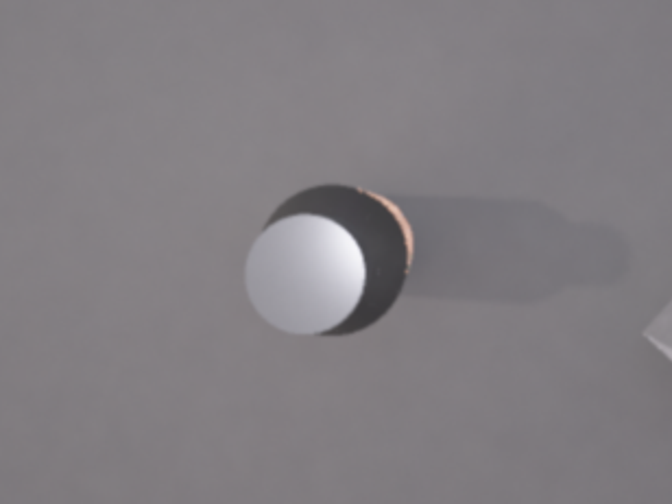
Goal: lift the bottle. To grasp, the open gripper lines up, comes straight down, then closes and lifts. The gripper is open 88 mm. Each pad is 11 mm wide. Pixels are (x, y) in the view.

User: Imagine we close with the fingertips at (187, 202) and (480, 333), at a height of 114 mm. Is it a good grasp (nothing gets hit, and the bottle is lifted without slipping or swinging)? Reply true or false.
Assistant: true
